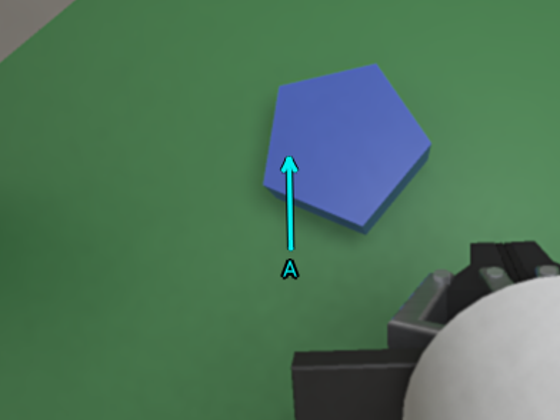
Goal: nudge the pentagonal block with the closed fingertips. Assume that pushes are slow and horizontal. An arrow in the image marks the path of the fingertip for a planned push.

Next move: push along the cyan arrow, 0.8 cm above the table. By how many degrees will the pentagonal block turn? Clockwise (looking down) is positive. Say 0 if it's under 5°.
21
